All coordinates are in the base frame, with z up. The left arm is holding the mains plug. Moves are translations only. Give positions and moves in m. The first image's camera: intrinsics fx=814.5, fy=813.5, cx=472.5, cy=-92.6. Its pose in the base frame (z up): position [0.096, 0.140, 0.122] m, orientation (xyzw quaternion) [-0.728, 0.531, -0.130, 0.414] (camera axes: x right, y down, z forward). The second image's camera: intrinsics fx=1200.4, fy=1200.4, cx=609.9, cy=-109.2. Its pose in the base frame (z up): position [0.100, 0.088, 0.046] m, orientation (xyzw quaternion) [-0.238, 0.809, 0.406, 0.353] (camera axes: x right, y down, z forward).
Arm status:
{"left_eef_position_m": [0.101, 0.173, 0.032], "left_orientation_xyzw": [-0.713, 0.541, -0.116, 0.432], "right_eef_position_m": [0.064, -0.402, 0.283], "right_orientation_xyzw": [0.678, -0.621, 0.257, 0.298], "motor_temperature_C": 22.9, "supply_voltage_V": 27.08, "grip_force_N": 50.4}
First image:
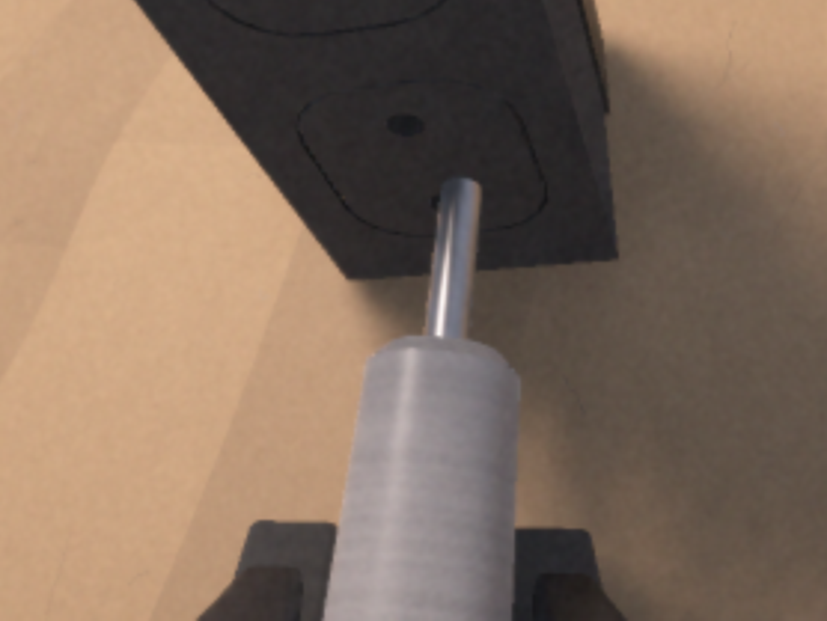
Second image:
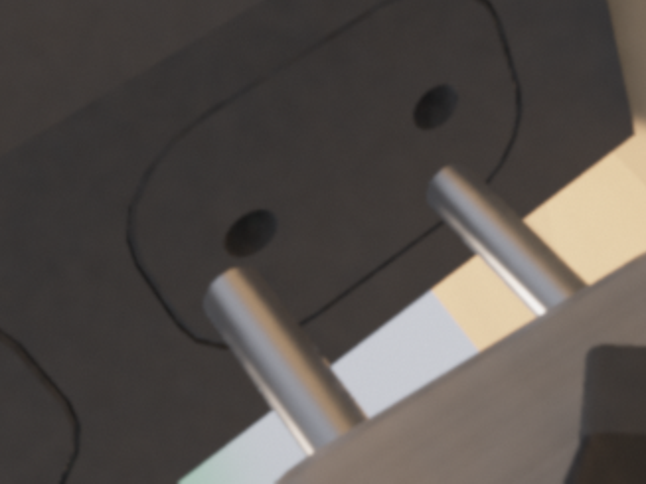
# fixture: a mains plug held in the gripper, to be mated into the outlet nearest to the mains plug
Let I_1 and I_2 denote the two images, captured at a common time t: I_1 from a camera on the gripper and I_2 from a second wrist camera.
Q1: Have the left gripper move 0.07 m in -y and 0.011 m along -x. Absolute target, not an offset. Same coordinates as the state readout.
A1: [0.090, 0.103, 0.032]
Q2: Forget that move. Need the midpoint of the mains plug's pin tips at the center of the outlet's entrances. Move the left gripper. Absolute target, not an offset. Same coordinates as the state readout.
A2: [0.109, 0.183, 0.028]
